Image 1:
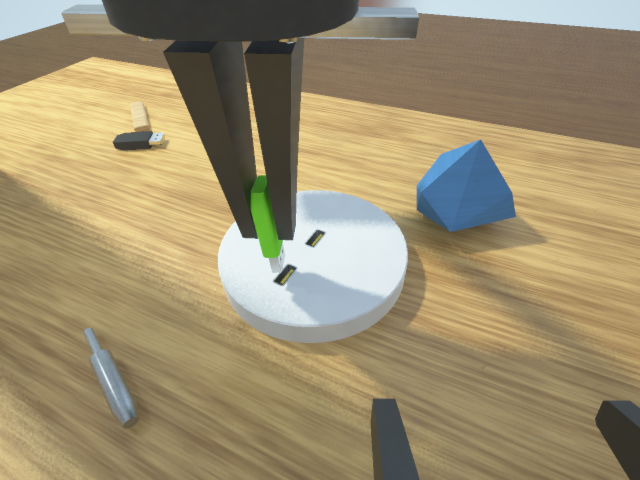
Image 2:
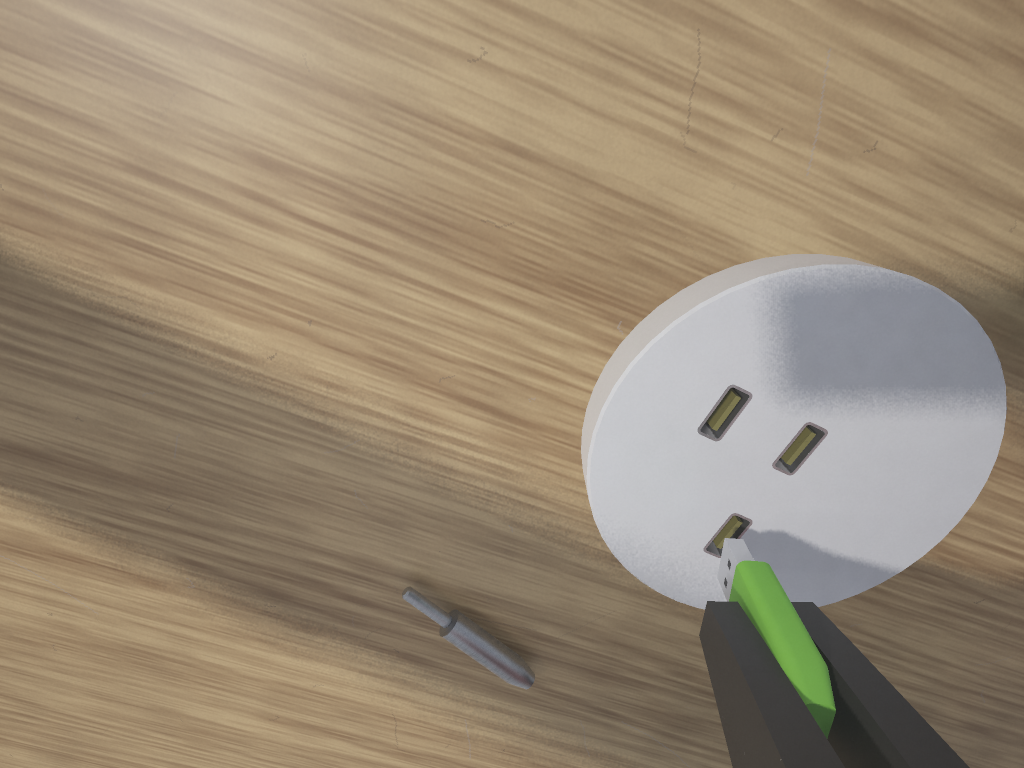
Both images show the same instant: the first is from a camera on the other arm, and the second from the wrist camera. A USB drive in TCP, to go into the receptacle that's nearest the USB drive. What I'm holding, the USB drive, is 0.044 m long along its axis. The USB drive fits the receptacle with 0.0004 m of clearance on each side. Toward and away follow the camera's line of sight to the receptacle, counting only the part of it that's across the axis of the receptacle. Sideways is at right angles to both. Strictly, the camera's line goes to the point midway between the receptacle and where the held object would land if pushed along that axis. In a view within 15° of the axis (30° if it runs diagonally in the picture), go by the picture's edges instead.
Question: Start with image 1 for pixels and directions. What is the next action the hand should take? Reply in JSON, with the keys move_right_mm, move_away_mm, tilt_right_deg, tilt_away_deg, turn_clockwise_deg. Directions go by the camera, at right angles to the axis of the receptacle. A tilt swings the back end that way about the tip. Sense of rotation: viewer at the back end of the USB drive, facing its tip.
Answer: {"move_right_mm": 2.3, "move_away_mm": -0.2, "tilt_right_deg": 3, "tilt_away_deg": -5, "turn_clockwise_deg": 25}
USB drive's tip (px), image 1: (279, 264)
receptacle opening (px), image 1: (285, 274)
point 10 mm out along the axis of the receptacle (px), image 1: (283, 260)
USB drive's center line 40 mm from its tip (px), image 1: (262, 191)
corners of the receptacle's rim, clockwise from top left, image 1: (288, 264), (297, 267), (282, 285), (273, 281)
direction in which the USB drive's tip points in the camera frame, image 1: [0.10, 0.76, 0.64]
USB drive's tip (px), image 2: (729, 558)
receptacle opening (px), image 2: (727, 536)
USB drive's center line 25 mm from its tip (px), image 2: (768, 641)
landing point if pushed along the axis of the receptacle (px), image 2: (718, 537)
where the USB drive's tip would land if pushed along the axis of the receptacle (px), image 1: (280, 274)
